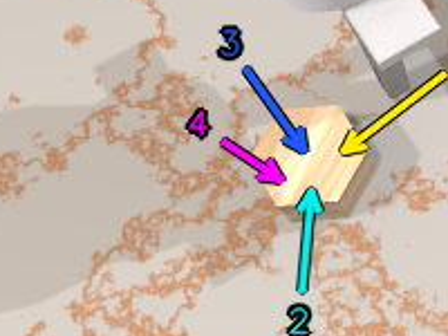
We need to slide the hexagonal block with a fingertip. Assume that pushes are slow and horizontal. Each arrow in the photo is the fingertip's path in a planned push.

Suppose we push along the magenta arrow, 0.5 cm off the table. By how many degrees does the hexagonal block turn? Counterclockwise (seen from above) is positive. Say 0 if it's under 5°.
25

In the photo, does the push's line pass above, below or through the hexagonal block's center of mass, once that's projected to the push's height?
Below it

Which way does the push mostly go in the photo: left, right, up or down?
right

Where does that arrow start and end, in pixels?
From [224, 142] to [280, 179]
